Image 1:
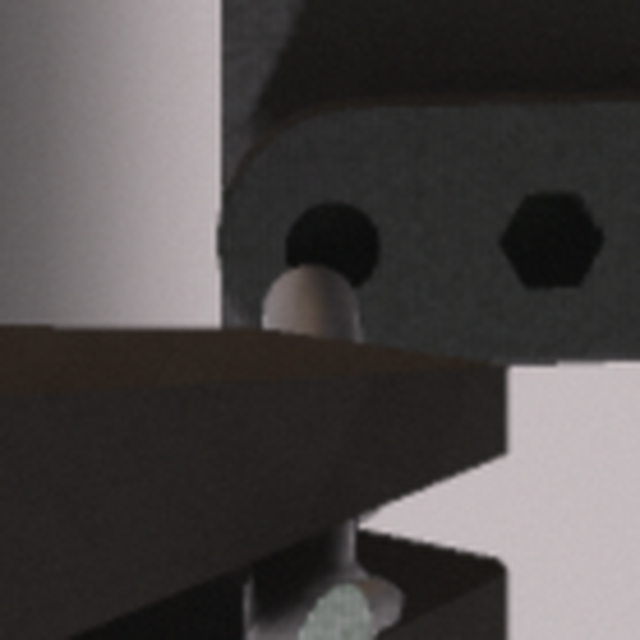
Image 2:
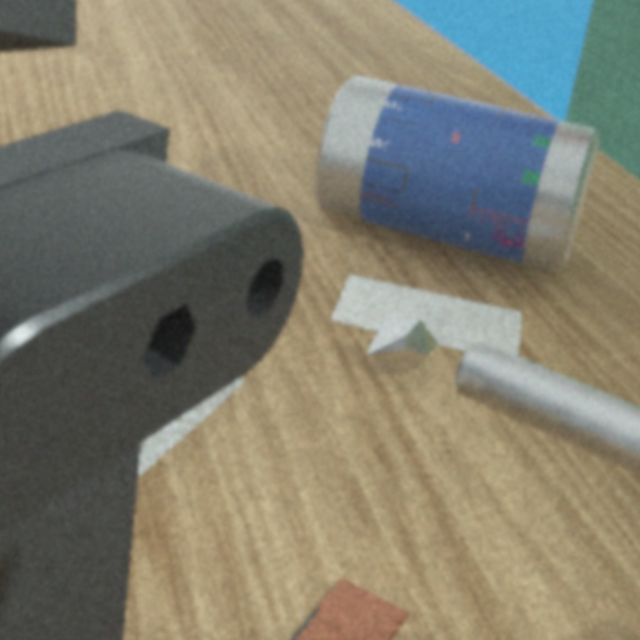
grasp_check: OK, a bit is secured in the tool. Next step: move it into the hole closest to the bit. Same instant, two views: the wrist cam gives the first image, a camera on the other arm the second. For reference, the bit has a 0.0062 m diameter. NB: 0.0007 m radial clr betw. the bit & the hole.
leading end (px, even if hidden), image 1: (310, 309)
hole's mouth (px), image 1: (333, 248)
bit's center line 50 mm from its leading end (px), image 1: (320, 521)
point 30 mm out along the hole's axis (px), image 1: (341, 323)
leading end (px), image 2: (465, 365)
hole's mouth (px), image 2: (265, 287)
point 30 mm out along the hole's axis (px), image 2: (501, 392)
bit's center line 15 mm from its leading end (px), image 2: (601, 425)
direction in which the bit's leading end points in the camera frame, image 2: [-0.79, -0.31, 0.53]
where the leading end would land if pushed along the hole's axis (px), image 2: (274, 282)
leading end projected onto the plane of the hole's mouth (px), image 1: (307, 249)
